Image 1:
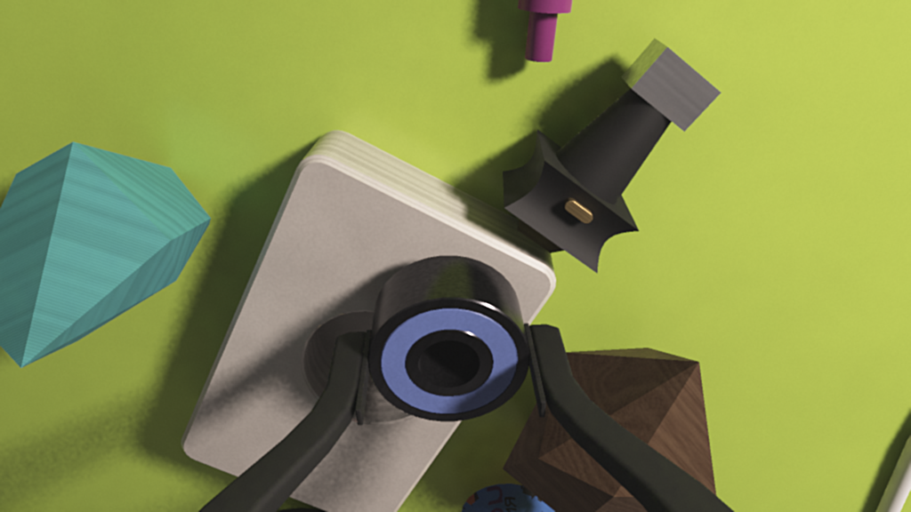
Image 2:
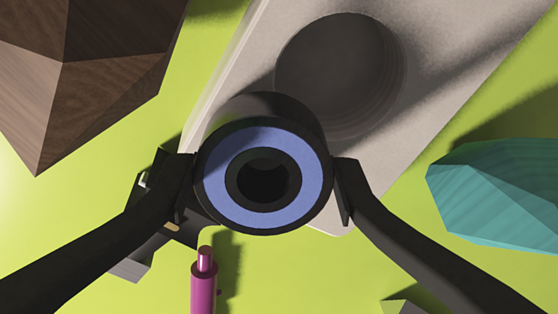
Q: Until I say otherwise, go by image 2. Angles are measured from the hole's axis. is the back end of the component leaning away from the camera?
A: no
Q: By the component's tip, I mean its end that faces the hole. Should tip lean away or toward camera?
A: toward
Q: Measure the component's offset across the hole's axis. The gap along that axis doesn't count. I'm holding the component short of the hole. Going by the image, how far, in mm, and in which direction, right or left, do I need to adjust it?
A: 26.3 mm, right
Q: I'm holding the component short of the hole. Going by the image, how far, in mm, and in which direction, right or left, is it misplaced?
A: 26.3 mm, left
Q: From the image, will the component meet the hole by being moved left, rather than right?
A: No
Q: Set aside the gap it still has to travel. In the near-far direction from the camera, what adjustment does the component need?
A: Move it nearer the camera.
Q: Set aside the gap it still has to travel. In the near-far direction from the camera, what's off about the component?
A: It's too far from the camera.
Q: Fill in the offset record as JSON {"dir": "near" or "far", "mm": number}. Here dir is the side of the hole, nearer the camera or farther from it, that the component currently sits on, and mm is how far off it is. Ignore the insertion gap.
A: {"dir": "far", "mm": 10.3}
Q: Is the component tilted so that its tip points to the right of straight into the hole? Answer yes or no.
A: yes
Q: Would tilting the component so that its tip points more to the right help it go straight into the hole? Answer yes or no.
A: no
